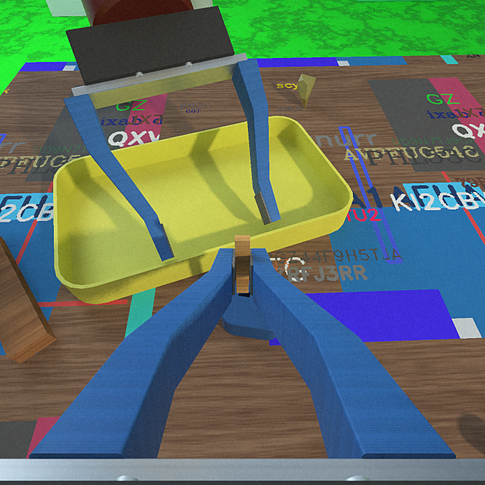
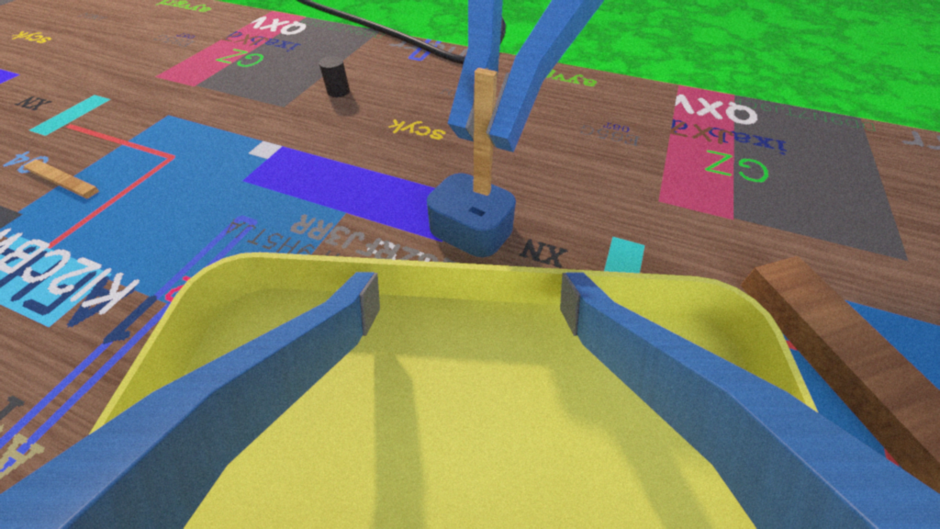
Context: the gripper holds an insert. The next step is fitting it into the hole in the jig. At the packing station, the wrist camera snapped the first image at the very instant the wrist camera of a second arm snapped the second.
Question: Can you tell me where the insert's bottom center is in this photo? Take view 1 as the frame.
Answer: (242, 290)

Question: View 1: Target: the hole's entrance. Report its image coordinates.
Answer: (244, 294)

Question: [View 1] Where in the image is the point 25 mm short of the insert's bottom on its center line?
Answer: (242, 269)

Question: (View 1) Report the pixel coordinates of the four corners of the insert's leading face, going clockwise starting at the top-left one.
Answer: (236, 288), (248, 288), (248, 292), (236, 292)

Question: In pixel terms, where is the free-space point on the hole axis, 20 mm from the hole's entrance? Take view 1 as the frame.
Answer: (244, 278)

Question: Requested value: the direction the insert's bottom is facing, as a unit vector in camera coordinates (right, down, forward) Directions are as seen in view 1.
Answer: [0.00, 0.58, 0.82]

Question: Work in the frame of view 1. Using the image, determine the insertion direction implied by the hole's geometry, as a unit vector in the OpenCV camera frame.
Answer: [0.00, 0.58, 0.82]

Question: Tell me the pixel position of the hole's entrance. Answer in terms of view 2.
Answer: (476, 211)

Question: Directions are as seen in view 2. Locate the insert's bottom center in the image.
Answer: (482, 191)

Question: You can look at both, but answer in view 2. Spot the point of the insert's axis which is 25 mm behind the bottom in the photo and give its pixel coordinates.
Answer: (483, 143)

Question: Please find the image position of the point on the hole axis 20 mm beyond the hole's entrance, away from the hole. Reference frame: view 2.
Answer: (477, 176)

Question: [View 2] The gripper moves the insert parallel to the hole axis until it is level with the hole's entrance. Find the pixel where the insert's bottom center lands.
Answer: (481, 208)

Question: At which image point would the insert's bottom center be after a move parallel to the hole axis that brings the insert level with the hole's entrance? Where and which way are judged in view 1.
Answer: (242, 297)

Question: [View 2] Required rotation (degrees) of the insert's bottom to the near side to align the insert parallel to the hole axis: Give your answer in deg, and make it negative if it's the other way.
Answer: 0.0

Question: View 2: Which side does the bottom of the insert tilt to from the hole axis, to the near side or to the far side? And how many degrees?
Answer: 0.0 degrees

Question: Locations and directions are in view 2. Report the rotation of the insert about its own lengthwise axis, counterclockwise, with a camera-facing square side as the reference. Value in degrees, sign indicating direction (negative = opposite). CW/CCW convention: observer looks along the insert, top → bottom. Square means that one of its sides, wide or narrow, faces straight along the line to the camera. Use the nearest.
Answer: -21.8
